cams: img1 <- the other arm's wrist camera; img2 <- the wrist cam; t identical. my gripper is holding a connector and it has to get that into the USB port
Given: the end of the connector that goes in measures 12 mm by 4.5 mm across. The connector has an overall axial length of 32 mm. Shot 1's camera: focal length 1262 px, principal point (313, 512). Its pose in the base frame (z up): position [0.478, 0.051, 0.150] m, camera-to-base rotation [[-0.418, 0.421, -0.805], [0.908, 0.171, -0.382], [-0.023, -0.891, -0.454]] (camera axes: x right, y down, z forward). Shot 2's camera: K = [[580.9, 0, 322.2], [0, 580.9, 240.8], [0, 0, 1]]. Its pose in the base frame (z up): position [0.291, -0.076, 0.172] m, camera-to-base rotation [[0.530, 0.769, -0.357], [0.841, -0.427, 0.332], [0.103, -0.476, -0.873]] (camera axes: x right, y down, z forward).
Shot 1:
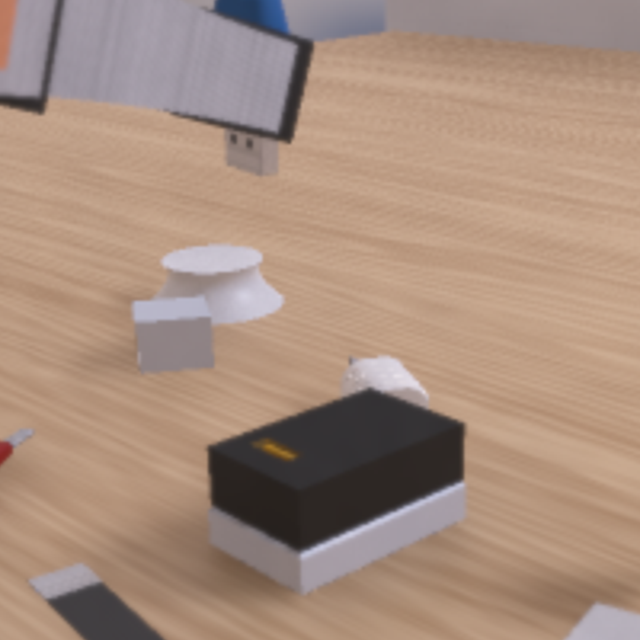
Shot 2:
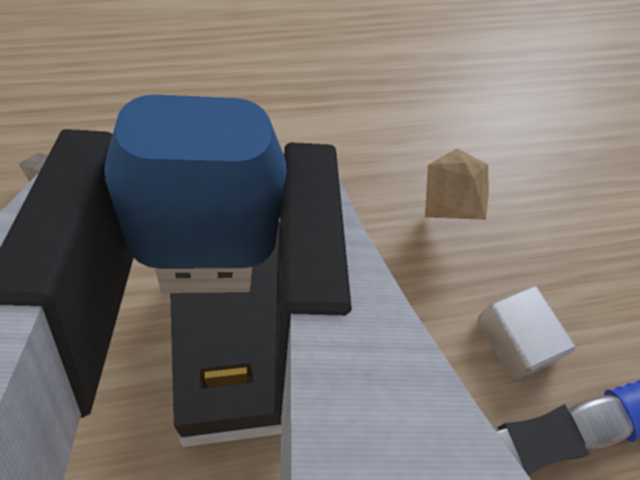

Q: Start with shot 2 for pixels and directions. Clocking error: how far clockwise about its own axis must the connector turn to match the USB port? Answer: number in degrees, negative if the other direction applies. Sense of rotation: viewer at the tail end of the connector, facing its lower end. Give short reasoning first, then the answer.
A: Across its lower end, its midline runs from (161, 278) to (249, 277)
Matched to the USB port, that would run from (161, 281) to (249, 275)
So it's rolled about 4° clockwise
Answer: -4
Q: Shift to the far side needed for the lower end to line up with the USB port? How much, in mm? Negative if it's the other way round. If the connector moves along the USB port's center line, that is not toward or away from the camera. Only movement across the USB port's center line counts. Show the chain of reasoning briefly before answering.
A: Shot 2: lower end at (205, 278), USB port at (225, 375)
Shot 1: lower end at (251, 169), USB port at (276, 449)
Let g be the gap along the axis, d the offset away from shot 2's camera, and s the offset to the right in shot 2
s ≈ -0.7 mm
In shot 2 it looks 13.5 mm out along the axis: 0.27 g + 0.96 d + 0.01 s = 13.5
In shot 1 it looks 54.4 mm out along the axis: 0.91 g + 0.29 d - 0.29 s = 54.4
Solving: g = 60.5 mm, d = -2.9 mm
Answer: 2.9
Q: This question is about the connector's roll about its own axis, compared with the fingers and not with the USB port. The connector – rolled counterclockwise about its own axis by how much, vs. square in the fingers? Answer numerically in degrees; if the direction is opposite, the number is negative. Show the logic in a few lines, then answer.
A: Across its lower end, its midline runs from (161, 278) to (249, 277)
Square in the fingers, that would run from (161, 275) to (249, 280)
So it's rolled about 4° counterclockwise
Answer: 4
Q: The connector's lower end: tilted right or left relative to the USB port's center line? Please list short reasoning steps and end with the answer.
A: Lower end at (205, 278)
30 mm back along its center line: (196, 141)
If it were straight, that would be at (182, 142)
The difference has a component of 13.9 px right
At about 10.94 px/mm, that's 13.9 / 10.94 = 1.3 mm
Its tail end leans asin(1.3 / 30) = 2° that way, so its lower end points left
Answer: left
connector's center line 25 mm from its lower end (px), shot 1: (249, 33)
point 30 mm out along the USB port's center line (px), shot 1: (271, 316)
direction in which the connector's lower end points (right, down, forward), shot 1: [-0.01, 0.88, 0.48]
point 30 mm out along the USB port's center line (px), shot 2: (219, 331)
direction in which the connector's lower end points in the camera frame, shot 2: [-0.14, 0.48, 0.87]
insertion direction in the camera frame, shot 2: [-0.10, 0.48, 0.87]
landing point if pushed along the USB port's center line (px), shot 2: (225, 389)
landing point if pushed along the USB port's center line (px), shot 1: (264, 452)
